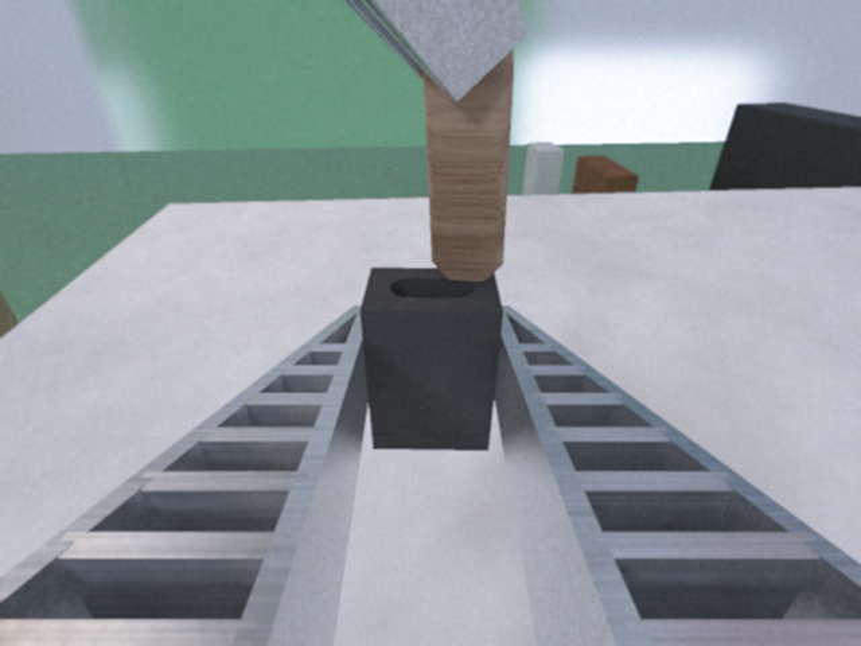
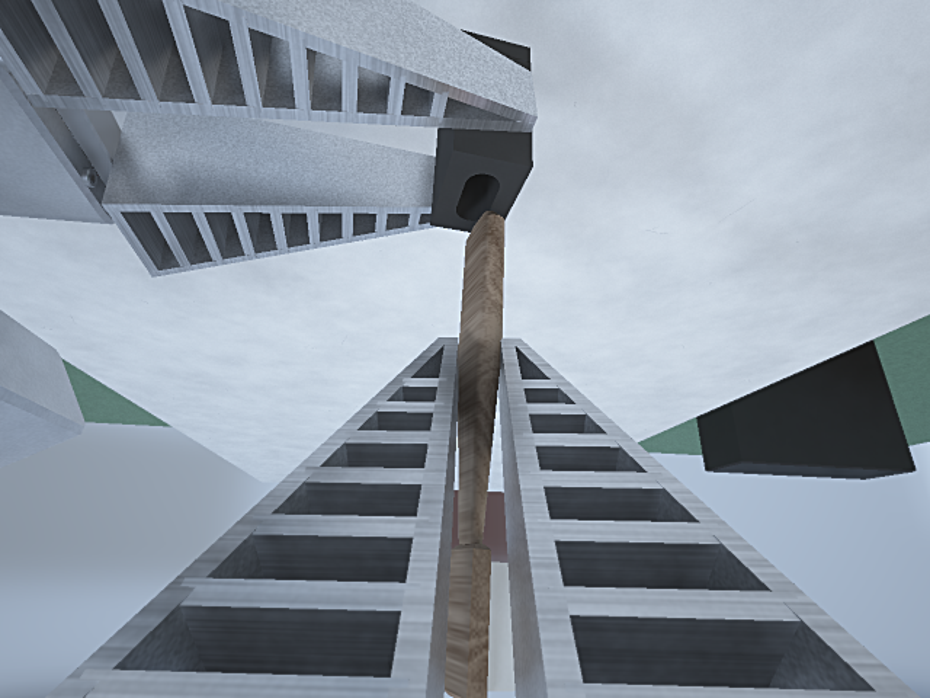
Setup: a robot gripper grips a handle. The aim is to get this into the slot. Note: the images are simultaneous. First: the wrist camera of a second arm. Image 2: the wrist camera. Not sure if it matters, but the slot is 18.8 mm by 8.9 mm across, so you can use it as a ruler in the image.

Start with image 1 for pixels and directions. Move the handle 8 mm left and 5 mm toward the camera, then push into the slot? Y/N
No. Swing the handle's tail end 2° right, pivoting on its leading end. Roll it 11° counterclockwise, as seen from its tail end. Then make that move, and guide it straight in.
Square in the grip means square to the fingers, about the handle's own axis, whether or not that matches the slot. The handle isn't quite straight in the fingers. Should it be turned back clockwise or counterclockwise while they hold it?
It should be turned back counterclockwise, 26 degrees.
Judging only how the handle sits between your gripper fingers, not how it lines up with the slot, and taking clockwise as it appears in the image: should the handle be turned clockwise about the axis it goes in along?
No
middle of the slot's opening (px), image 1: (431, 287)
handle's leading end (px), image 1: (466, 276)
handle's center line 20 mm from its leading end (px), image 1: (467, 191)
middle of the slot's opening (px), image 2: (477, 198)
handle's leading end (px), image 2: (485, 221)
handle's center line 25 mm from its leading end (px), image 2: (481, 299)
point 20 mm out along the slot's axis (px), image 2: (474, 264)
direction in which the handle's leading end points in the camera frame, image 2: [0.06, -0.90, 0.44]
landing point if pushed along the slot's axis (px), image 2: (485, 220)
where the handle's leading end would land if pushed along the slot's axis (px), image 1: (466, 278)
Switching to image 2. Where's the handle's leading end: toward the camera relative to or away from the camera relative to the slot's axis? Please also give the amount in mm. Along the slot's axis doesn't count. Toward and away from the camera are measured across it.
9 mm away
